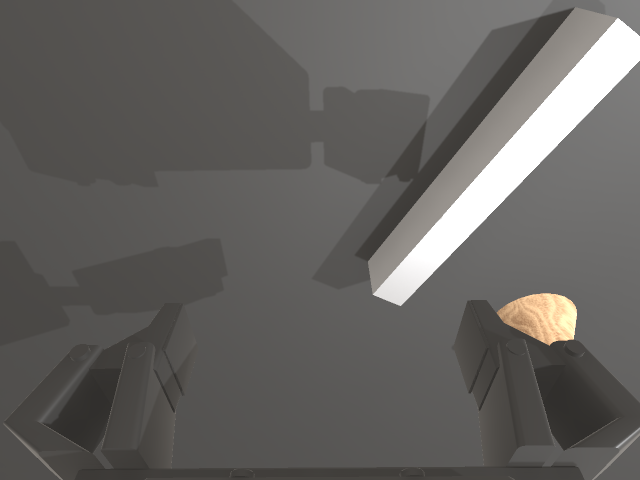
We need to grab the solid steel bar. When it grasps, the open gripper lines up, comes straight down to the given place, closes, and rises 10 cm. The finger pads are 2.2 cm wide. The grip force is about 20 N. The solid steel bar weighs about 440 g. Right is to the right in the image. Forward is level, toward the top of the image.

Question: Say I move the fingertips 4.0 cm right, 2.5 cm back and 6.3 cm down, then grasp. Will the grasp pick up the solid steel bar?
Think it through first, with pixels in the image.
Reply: Open fingertips: [318, 260] and [494, 258]
Their height above the table: 1.4 cm
Way in: clear.
The fingers overlap it by 1.1 cm from their tips.
Width at the pads: 3.1 cm
Once gripped, the pads press on it head-on.
Weight: about 440 g
Center of mass: [473, 182], 4.7 cm horizontally from the middle of where it's gripped
The pads can hold that.
Answer: Yes.
